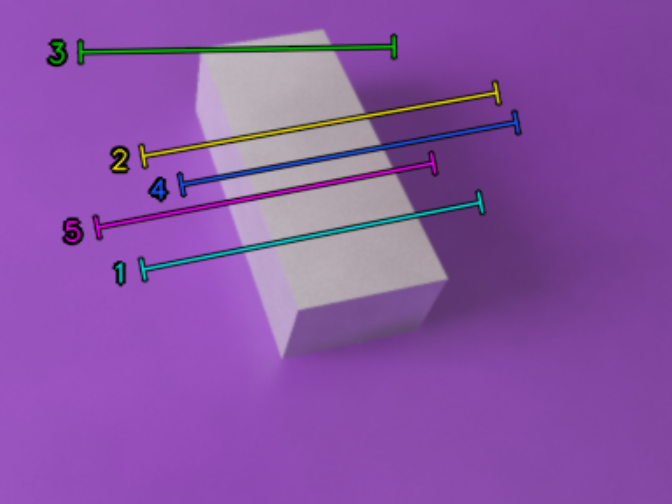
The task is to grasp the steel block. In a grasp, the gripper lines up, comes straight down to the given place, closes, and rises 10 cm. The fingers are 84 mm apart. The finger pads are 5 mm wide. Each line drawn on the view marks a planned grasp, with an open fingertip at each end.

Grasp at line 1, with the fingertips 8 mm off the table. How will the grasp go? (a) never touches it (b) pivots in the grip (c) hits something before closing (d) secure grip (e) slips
d
